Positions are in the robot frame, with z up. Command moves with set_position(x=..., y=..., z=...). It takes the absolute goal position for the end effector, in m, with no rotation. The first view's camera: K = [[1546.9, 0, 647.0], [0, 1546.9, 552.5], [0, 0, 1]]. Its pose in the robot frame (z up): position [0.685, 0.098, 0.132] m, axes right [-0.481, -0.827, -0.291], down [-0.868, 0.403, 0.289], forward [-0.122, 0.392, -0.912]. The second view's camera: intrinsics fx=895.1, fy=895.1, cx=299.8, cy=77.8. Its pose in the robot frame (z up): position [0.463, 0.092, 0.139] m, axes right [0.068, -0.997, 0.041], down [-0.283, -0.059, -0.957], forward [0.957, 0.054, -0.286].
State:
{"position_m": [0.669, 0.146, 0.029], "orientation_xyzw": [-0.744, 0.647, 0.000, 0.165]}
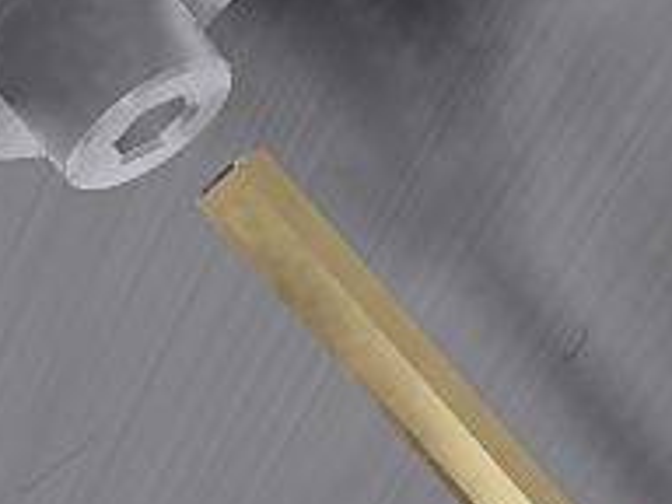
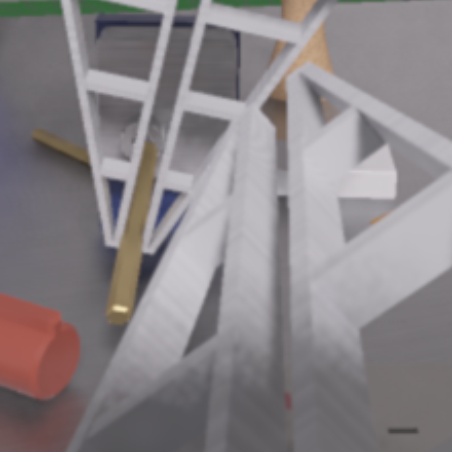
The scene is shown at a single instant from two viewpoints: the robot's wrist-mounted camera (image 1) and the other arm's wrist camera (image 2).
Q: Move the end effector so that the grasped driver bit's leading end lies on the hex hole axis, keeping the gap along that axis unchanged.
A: set_position(x=0.669, y=0.148, z=0.029)
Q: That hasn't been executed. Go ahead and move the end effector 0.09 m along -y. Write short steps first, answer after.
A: Now at [0.669, 0.146, 0.029]
Move by [0.000, -0.090, 0.000]
x: 0.669 + 0.000 = 0.669
y: 0.146 - 0.090 = 0.056
z: 0.029 + 0.000 = 0.029
Answer: set_position(x=0.669, y=0.056, z=0.029)
